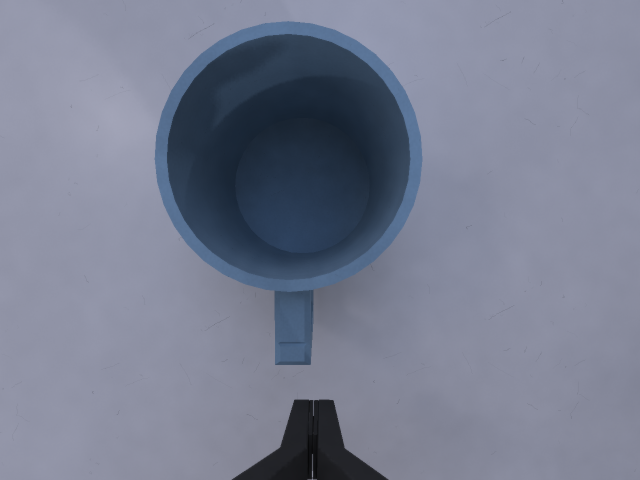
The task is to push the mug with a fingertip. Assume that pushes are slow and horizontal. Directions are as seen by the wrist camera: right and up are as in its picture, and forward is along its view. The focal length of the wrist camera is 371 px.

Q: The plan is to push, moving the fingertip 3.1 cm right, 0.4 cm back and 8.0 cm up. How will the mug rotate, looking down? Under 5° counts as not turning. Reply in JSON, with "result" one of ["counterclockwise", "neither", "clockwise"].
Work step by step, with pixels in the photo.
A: The push goes from (313, 419) to (410, 175).
In the photo, it goes mostly up.
The center of mass is at (298, 193). Projected to the push's height, it's at (291, 184).
The push's line passes right of the center of mass.
Pushing up, right of the center of mass, turns it counterclockwise.
Answer: {"result": "counterclockwise"}

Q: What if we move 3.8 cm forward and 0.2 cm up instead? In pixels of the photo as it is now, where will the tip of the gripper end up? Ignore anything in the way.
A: (316, 373)
